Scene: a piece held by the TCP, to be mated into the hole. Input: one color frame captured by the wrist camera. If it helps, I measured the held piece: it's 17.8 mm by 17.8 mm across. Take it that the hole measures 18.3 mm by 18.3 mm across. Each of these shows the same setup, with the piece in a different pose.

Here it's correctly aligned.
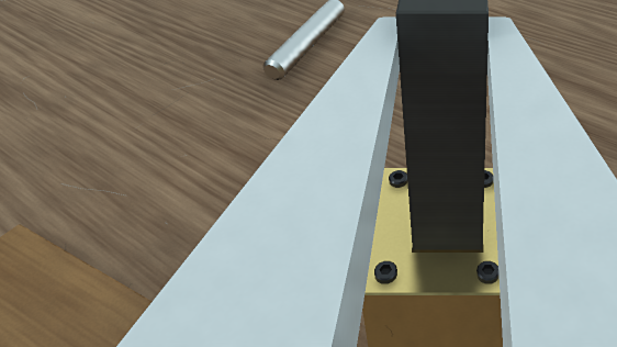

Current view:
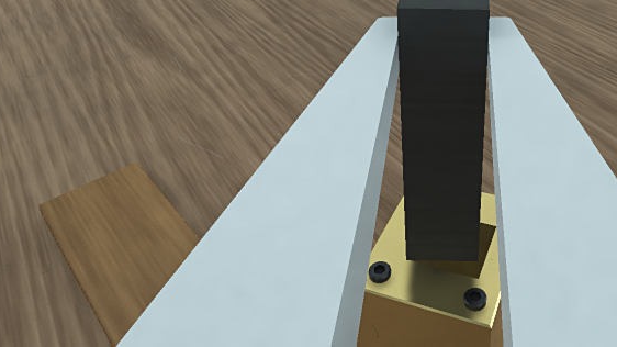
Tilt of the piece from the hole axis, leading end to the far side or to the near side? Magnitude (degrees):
0°
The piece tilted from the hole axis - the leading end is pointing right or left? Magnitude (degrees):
0°
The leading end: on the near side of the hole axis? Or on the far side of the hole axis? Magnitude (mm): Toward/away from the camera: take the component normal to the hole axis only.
2 mm to the near side

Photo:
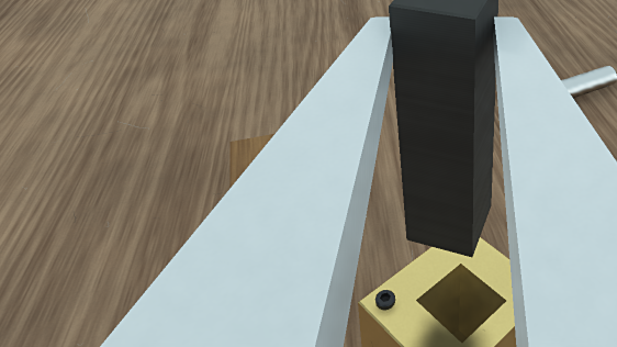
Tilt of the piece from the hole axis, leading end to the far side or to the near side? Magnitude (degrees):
4° to the far side
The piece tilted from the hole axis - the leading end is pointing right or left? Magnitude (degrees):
2° right
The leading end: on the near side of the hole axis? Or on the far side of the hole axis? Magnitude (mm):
3 mm to the far side
